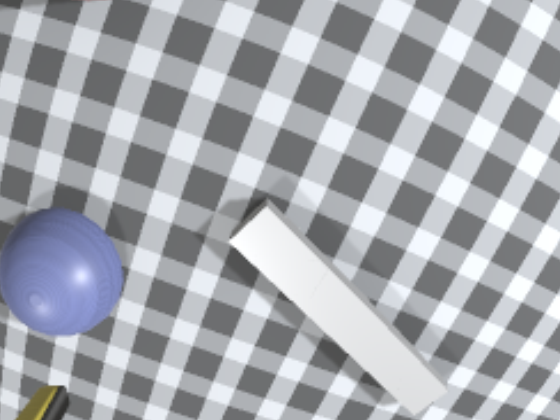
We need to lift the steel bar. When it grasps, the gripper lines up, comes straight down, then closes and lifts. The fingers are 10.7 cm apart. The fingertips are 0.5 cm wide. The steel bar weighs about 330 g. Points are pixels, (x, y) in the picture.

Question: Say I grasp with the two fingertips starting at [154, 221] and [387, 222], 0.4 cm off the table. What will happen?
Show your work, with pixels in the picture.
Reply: Way in: clear.
The fingers overlap it by 0.9 cm from their tips.
They only catch its edge, so the first finger pushes it aside.
Answer: A finger catches its edge, and pushes it aside.
